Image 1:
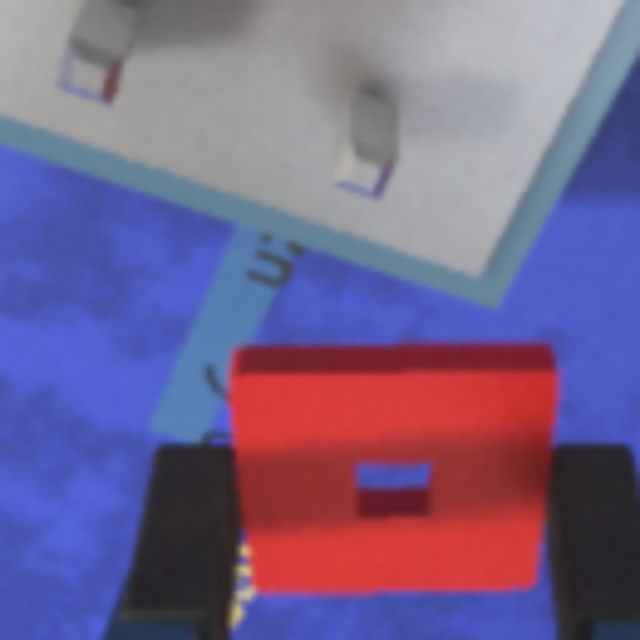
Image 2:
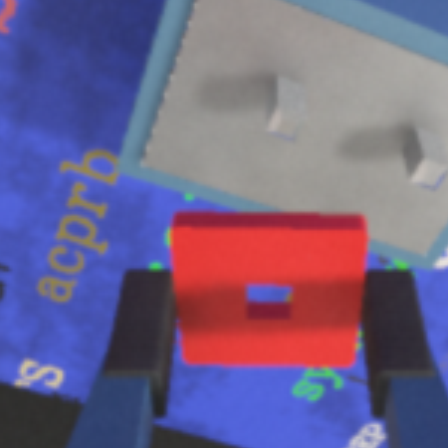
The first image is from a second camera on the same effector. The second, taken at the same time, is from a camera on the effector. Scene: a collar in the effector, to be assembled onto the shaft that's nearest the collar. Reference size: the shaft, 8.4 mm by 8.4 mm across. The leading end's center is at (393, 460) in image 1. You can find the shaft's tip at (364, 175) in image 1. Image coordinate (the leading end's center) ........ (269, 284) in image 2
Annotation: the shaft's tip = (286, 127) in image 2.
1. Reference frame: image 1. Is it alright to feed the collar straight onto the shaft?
No. Roll the collar 22° clockwise, as seen from its rear end. Shift the collar 0.005 m left and 0.002 m to the near side. Then guide it straight on.
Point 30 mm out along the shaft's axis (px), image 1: (360, 285)
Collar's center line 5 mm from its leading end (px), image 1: (394, 489)
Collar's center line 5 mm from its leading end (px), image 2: (268, 301)
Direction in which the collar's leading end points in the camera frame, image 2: [0.02, -0.67, 0.74]
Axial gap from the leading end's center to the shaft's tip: 0.063 m
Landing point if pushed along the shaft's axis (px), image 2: (269, 119)
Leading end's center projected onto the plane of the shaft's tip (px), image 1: (393, 189)
